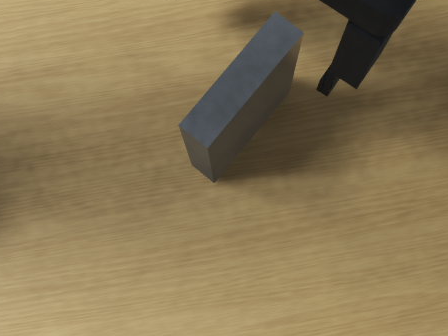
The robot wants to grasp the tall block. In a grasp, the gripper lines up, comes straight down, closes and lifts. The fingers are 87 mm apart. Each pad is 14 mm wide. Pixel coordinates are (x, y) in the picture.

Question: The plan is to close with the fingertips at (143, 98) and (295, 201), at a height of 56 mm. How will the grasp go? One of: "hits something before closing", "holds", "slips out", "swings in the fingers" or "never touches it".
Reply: holds
